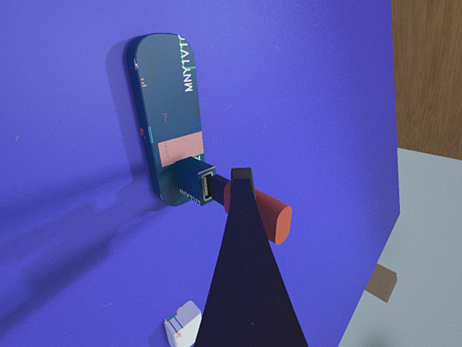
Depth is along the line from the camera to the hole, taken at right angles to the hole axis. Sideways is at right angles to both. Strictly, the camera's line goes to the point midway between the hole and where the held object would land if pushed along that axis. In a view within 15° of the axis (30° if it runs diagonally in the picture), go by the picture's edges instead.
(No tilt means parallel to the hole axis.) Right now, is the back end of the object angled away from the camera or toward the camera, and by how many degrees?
Away from the camera, 2 degrees
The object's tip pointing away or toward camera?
toward
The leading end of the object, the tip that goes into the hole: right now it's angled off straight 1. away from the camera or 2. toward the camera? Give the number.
2
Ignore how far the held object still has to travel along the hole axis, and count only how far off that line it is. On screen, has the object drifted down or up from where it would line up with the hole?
Up
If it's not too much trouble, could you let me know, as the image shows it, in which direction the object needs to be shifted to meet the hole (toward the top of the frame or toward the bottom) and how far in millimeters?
Toward the bottom of the frame, 1.4 mm
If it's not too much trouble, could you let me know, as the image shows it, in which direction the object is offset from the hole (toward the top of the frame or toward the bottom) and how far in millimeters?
Toward the top of the frame, 1.4 mm
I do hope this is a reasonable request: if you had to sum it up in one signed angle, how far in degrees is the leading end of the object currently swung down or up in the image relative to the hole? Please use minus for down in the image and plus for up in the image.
+2°
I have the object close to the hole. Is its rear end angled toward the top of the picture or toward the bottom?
Bottom
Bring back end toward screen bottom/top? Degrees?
Toward screen top, 2°
